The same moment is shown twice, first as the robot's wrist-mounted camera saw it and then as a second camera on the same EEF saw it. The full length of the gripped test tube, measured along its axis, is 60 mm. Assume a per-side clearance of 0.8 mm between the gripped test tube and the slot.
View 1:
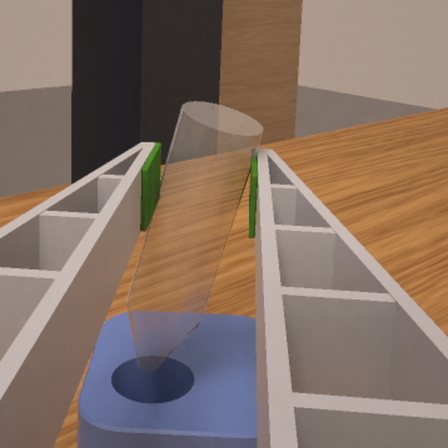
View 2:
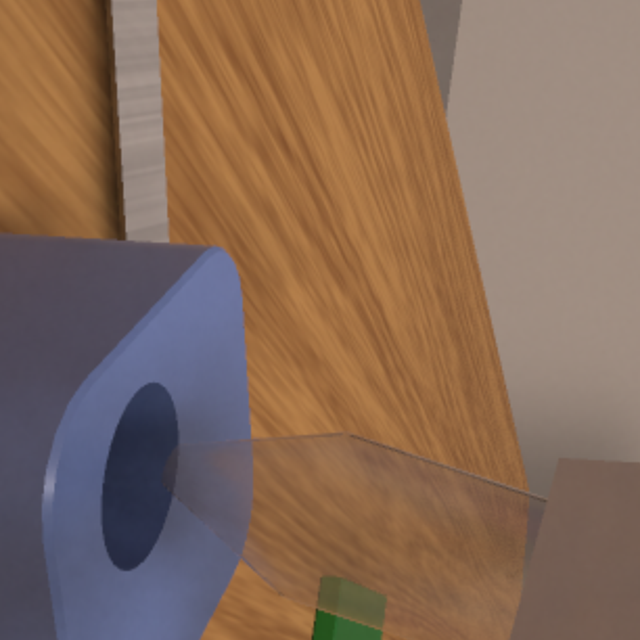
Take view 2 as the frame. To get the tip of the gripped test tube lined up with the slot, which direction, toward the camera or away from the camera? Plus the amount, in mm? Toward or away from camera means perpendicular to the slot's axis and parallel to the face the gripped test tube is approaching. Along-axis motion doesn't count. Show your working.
View 2: tip at (172, 464), slot at (143, 475)
View 1: tip at (146, 365), slot at (152, 378)
Let g be the gap along the axis, d the offset away from view 2's camera, and s the offset downward in view 2
s ≈ -1.2 mm
In view 2 it looks 2.6 mm out along the axis: 0.93 g + 0.36 d = 2.6
In view 1 it looks -1.4 mm across the axis (right is positive): 0.62 d + 0.78 s = -1.4
Solving: g = 3.1 mm, d = -0.7 mm
Final answer: 0.7 mm away
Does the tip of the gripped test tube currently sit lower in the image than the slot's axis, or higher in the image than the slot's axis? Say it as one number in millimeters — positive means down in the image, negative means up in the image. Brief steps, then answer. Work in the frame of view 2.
Tip at (172, 464), slot at (143, 475)
Gap along the axis ≈ 3.1 mm
Pushed straight in, it lands at (141, 462)
Its miss has a component of 12.1 px up in the image
Scale that way ≈ 10.25 px/mm
Offset = 12.1 / 10.25 = 1.2 mm
Final answer: -1.2
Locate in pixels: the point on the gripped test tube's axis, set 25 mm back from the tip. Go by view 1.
(176, 269)
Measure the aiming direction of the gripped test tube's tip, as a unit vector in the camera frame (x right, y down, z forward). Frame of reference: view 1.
[-0.27, 0.93, 0.27]
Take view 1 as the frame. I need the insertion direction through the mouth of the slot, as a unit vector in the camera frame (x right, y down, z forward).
[-0.03, 0.99, 0.16]
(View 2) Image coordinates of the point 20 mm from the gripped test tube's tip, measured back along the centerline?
(361, 527)
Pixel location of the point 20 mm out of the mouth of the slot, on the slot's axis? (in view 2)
(341, 485)
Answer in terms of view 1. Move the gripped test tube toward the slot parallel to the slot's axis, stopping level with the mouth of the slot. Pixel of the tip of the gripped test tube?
(146, 378)
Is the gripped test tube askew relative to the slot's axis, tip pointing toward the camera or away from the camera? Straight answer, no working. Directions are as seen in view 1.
Away
